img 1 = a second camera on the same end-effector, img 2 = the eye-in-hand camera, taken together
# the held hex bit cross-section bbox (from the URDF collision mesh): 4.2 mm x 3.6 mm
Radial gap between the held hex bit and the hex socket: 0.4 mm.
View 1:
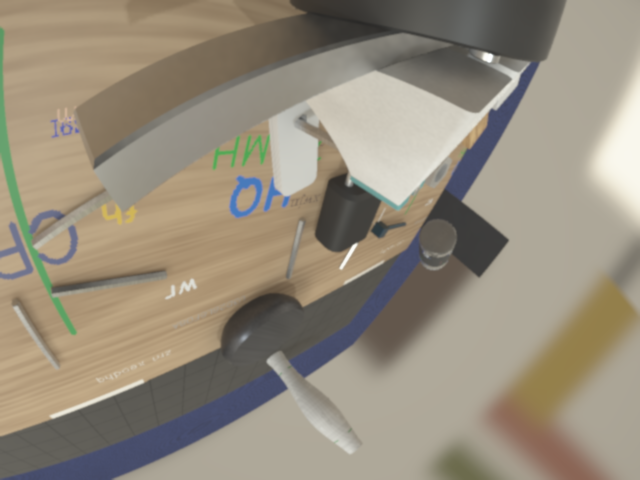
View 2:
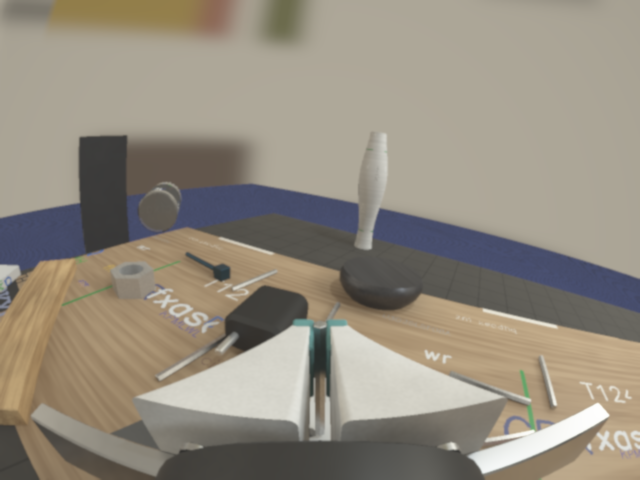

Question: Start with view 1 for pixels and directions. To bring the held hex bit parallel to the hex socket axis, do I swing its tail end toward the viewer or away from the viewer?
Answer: toward
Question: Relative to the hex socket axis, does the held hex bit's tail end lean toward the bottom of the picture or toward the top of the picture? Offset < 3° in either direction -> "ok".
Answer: up
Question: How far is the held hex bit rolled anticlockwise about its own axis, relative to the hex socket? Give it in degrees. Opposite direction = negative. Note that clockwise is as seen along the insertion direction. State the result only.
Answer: 3.6
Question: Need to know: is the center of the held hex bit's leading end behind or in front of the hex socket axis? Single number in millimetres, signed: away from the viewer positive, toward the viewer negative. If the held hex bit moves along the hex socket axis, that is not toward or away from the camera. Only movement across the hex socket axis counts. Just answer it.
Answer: -3.0
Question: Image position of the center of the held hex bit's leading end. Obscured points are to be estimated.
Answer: (297, 122)
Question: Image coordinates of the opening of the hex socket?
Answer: (302, 119)
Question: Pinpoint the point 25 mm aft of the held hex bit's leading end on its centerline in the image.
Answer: (347, 149)
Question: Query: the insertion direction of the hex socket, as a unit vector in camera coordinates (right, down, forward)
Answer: [-0.65, -0.62, 0.44]
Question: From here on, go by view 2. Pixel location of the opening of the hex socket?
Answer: (310, 432)
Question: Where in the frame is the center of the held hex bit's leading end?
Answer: (319, 432)
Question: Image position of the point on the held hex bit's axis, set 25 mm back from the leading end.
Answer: (319, 391)
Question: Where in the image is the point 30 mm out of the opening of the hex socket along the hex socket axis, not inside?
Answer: (318, 383)
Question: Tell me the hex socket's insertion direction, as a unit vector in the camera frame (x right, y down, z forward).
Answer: [-0.11, 0.95, 0.29]
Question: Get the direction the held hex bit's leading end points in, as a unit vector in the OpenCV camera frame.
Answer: [0.00, 0.96, 0.28]
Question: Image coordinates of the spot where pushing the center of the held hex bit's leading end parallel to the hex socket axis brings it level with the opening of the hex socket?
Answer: (319, 434)
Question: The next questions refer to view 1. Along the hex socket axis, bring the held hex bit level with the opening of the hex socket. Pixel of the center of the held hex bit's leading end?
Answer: (295, 121)
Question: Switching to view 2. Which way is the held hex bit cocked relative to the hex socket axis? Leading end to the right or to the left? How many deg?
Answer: 6.1° right
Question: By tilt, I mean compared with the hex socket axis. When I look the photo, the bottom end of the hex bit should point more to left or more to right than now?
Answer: left
